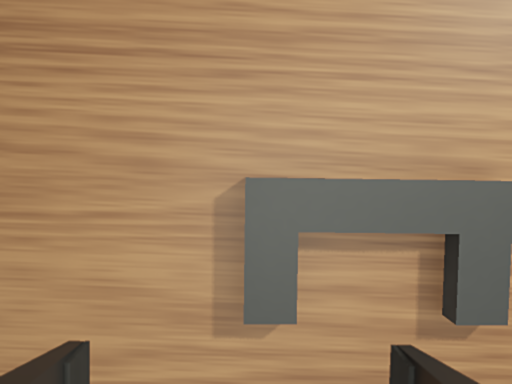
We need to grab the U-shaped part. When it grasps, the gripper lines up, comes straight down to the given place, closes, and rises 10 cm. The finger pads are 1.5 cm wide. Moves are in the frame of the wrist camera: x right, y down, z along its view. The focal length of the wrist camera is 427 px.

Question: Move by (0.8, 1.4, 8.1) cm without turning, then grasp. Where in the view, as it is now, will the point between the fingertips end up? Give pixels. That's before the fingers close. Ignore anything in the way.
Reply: (263, 328)

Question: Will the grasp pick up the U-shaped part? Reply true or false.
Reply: false
